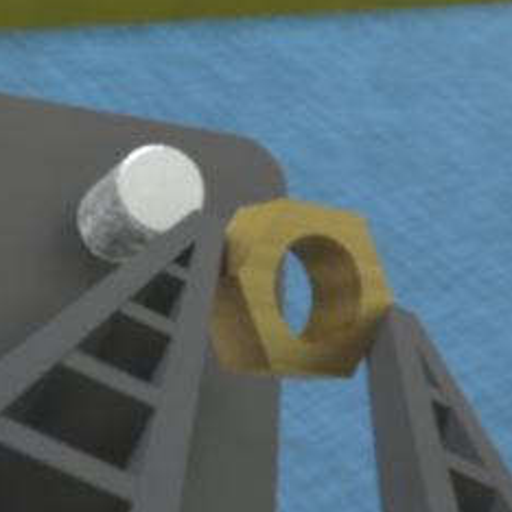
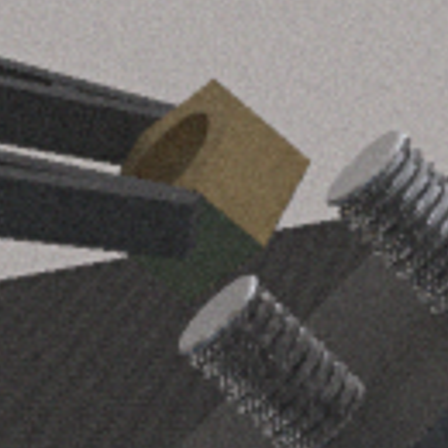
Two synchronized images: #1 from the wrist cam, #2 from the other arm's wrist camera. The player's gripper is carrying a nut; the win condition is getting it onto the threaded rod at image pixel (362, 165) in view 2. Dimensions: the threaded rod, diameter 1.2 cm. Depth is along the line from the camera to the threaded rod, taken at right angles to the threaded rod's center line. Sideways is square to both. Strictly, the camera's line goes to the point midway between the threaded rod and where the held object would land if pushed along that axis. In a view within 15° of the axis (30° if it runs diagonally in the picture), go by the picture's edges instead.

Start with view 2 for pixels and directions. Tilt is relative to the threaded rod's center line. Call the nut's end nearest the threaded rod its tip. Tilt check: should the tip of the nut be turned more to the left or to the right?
left

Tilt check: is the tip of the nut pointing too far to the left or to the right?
right

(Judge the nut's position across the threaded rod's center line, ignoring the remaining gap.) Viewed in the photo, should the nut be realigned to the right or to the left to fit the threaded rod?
Right

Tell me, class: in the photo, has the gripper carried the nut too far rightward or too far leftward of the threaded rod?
It has carried it too far leftward.

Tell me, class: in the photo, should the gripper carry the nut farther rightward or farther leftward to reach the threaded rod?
It should carry it farther rightward.

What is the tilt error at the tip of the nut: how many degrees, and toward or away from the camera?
11° away from the camera

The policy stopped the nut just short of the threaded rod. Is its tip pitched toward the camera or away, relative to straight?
Its tip is pitched away from the camera.

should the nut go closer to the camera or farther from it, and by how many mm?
farther from the camera, 12 mm

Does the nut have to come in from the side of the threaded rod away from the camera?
No
